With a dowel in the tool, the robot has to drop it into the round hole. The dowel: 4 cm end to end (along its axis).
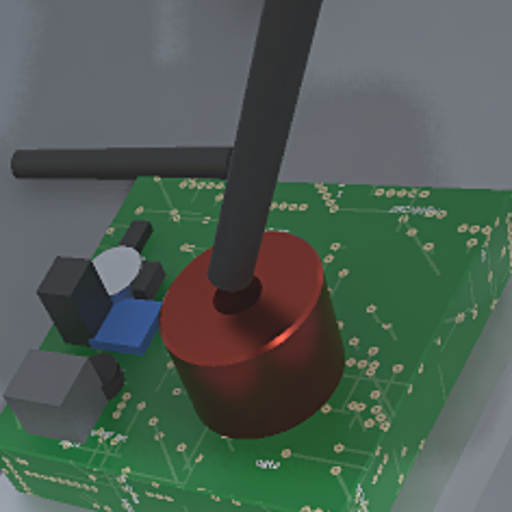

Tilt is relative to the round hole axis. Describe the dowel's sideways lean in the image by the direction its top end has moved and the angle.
Right, 26°
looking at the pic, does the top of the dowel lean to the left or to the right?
right
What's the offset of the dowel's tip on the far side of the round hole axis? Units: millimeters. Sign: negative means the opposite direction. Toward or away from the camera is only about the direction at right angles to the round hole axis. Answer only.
0
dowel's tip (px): x=229, y=275
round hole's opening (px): x=237, y=294
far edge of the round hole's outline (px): x=231, y=277
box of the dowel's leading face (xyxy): [207, 259, 252, 291]
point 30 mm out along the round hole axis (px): x=136, y=19
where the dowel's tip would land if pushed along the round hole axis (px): x=236, y=293
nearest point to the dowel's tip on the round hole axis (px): x=230, y=276
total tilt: 26 degrees
